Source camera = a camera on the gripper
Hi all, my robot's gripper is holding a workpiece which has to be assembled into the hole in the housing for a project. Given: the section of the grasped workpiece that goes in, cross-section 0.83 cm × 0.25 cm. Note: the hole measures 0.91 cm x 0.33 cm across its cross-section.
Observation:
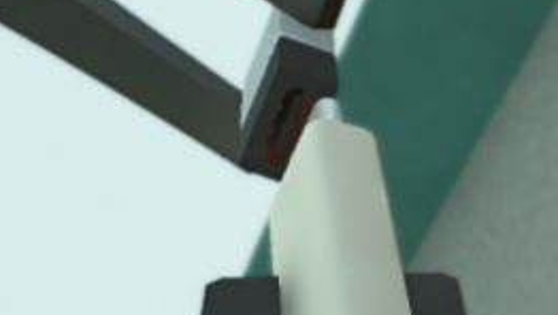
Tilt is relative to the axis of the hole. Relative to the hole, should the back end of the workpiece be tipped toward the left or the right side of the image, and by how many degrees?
Toward the left side, 3 degrees

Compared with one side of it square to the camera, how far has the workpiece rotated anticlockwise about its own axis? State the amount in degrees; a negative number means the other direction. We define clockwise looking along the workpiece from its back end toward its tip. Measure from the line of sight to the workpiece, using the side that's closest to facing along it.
-28

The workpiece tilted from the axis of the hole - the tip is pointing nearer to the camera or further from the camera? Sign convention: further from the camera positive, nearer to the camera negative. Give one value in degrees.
-7

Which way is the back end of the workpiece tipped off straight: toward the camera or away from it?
The back end is tipped away from the camera.

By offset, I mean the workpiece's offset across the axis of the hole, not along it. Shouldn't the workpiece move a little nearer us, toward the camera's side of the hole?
No

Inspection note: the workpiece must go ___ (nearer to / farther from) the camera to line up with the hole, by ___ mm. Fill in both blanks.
Farther from, 3 mm

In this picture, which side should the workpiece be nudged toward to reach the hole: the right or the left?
It should be nudged toward the left.

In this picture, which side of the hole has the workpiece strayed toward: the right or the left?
It has strayed toward the right.
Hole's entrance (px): [287, 127]
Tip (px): [315, 133]
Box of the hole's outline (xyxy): [261, 87, 314, 166]
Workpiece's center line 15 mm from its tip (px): [328, 227]
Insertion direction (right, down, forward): [-0.03, -0.42, 0.91]
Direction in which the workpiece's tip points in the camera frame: [-0.09, -0.54, 0.84]
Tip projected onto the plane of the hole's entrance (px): [313, 102]
